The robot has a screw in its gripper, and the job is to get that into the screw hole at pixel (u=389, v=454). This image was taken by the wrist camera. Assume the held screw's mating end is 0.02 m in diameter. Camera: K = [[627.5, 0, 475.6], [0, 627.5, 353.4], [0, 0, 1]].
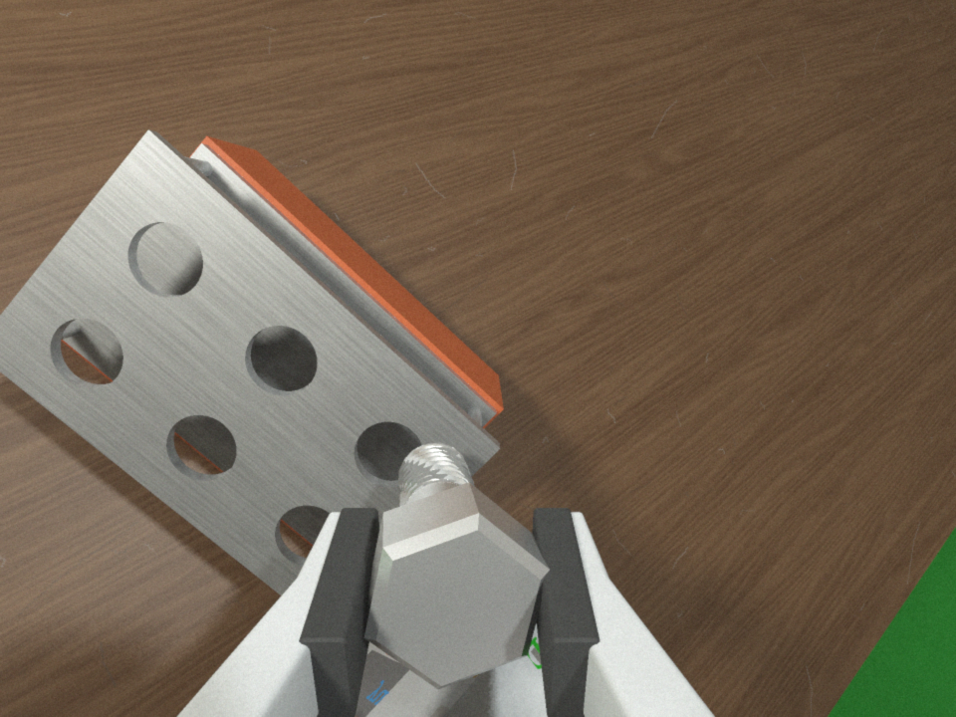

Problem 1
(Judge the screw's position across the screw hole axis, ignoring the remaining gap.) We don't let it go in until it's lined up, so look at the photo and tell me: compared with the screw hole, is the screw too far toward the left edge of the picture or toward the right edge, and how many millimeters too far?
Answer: Toward the right edge, 13.9 mm

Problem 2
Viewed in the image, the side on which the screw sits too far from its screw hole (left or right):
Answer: Right

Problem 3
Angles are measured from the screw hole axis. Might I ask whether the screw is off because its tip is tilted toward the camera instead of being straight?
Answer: No

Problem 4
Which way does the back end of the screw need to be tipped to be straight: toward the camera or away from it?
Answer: The back end needs to be tipped away from the camera.

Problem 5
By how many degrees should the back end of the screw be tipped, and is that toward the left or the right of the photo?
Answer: 7°, toward the left.
